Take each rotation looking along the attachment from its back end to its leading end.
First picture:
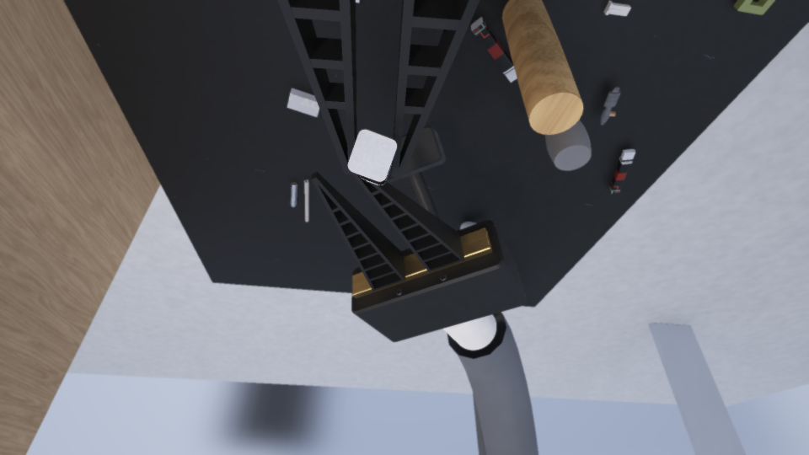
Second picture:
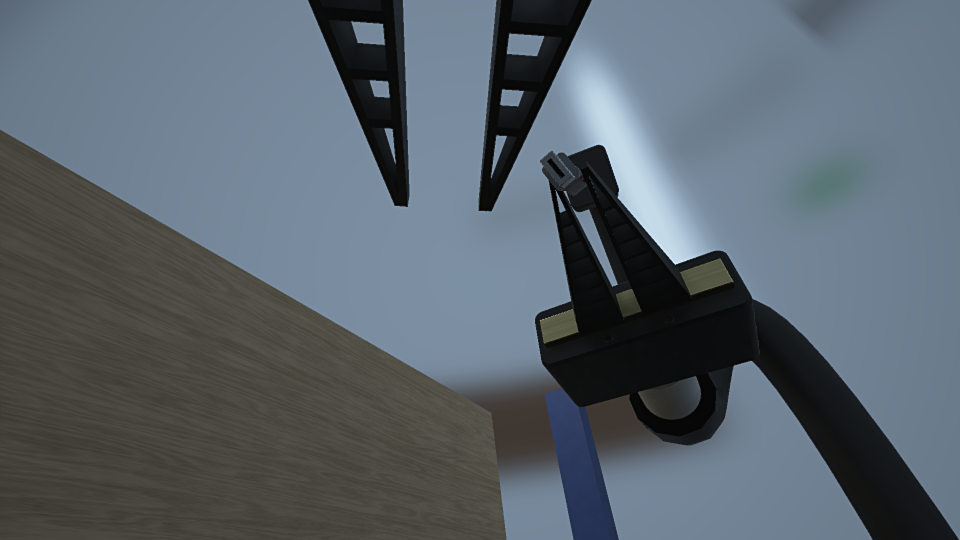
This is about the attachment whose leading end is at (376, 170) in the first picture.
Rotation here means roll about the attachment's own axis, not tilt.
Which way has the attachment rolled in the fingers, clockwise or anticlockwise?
clockwise
